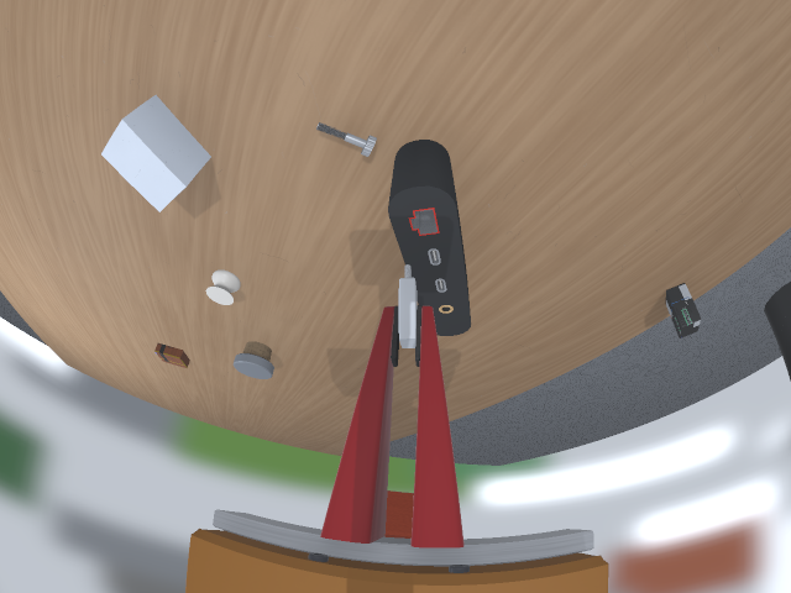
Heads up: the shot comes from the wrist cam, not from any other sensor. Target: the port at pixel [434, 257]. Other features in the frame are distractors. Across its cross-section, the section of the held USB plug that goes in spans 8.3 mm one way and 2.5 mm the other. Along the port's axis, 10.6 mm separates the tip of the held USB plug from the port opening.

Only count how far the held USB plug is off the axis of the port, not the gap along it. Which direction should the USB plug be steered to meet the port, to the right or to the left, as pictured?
It should be steered to the right.
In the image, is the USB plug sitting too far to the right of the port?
No
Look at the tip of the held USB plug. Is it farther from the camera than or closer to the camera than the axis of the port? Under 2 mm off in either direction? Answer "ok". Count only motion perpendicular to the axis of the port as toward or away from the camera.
Closer
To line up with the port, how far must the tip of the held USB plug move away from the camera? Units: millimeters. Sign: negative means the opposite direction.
+3.6
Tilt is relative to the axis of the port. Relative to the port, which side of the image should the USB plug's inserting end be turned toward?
Right
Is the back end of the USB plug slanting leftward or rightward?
It slants rightward.
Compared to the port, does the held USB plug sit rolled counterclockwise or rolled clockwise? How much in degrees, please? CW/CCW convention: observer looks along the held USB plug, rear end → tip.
Clockwise, 8°
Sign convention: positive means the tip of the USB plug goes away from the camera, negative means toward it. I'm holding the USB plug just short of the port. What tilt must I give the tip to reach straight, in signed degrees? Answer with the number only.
12
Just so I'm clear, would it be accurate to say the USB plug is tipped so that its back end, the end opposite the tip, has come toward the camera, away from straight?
No
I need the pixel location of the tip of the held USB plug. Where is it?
x=408, y=269
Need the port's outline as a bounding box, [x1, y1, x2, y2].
[430, 250, 438, 263]
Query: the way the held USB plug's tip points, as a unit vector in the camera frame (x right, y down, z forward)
[0.00, -0.91, 0.41]
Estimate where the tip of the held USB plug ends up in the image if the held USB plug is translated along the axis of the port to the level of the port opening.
x=409, y=250
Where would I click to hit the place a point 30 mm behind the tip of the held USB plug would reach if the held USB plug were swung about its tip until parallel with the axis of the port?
x=404, y=333
